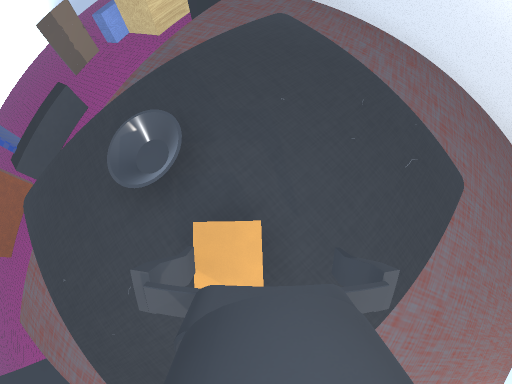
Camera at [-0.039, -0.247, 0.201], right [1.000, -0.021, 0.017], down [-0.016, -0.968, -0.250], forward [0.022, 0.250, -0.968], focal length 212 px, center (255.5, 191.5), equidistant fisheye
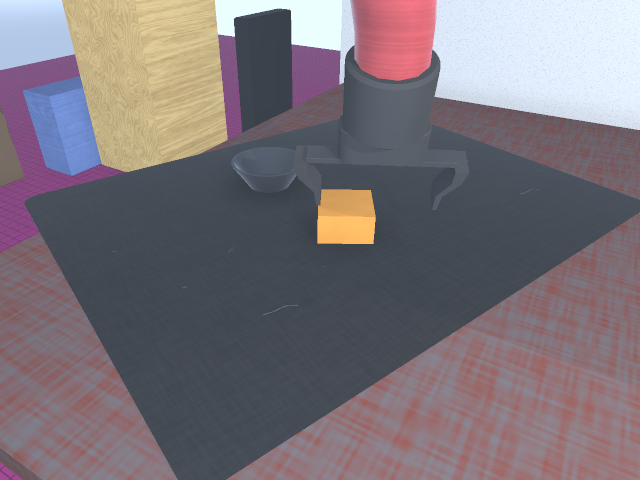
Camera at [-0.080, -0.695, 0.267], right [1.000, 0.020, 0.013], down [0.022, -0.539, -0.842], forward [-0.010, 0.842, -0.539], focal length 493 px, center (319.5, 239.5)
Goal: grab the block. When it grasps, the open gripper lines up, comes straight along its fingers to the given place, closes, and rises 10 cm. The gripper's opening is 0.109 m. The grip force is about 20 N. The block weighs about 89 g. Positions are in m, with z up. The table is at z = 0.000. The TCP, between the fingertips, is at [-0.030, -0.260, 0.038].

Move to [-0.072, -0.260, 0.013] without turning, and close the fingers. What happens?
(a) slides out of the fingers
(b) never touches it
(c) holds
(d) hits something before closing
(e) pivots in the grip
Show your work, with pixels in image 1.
Open fingertips: [159, 255] and [277, 262]
Their height above the table: 0.013 m
Way in: clear.
The fingers overlap it by 0.024 m from their tips.
Width at the pads: 0.055 m
Once gripped, the pads press on it head-on.
Weight: about 89 g
Center of mass: [229, 255]
The pads can hold that.
Answer: c
